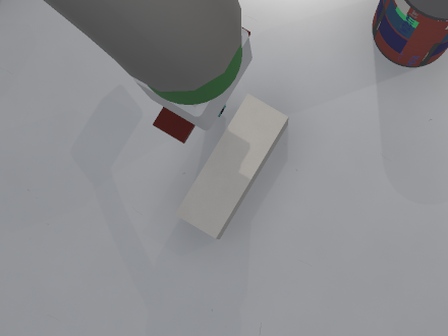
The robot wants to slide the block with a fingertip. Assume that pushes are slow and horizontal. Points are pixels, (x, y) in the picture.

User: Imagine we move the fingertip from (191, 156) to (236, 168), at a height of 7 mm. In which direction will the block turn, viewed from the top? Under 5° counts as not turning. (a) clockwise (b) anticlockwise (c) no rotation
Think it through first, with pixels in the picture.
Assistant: In the picture, it goes mostly right.
The center of mass is at (233, 167).
The push's line passes through the center of mass.
Pushing right, through the center of mass, slides it with almost no turn.
Answer: c
